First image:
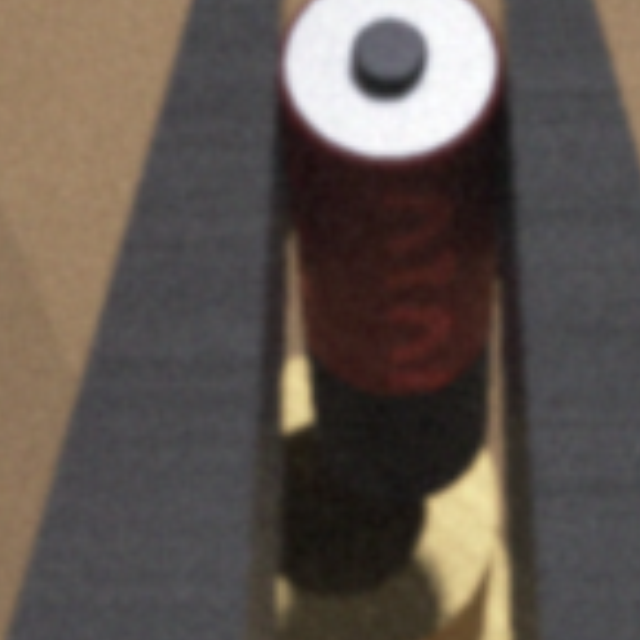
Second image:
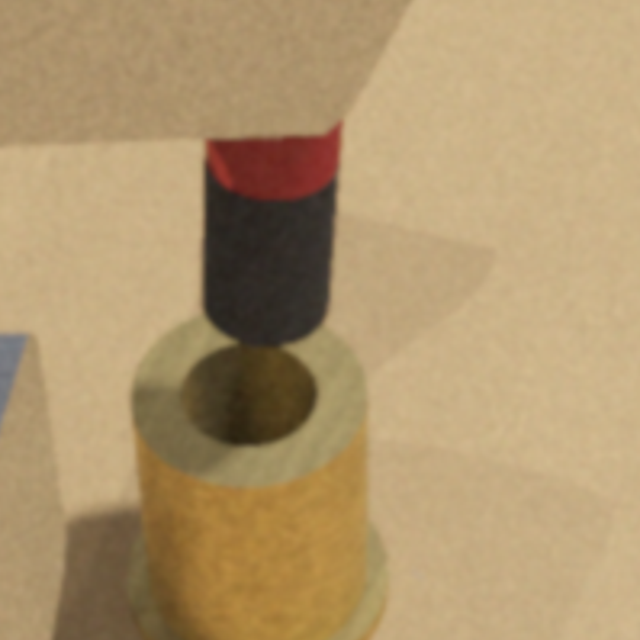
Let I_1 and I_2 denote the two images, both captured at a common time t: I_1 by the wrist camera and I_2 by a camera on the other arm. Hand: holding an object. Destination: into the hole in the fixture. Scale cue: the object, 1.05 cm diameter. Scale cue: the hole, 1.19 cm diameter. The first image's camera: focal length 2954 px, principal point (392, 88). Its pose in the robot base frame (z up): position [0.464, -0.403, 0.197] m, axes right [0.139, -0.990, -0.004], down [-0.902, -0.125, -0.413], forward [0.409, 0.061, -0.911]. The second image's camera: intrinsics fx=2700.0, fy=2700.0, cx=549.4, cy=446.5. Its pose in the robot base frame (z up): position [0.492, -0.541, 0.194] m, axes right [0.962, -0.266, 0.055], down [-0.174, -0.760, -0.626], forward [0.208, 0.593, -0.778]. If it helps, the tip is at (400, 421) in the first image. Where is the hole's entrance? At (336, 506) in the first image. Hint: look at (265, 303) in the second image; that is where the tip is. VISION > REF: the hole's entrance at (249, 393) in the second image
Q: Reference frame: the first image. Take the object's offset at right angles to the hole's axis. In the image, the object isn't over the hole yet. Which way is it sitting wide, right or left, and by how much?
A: Right, 4 mm
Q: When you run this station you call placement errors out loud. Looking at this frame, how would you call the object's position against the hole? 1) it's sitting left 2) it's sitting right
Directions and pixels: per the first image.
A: 2
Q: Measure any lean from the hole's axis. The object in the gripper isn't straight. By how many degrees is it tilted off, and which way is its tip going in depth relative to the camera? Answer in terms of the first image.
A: 4°, tip toward the camera
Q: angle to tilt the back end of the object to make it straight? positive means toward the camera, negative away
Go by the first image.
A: +4°
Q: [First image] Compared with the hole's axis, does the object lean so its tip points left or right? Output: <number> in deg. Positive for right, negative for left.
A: 0
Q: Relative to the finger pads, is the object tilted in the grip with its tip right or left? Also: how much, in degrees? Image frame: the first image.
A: 1 deg right
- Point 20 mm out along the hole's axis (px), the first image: (329, 406)
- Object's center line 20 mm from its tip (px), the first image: (396, 280)
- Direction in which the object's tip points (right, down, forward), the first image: [0.01, 0.47, 0.88]
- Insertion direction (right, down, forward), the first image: [0.00, 0.41, 0.91]
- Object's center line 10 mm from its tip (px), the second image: (269, 215)
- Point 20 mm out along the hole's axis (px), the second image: (241, 235)
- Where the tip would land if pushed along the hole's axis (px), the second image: (270, 426)
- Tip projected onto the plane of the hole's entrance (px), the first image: (401, 499)
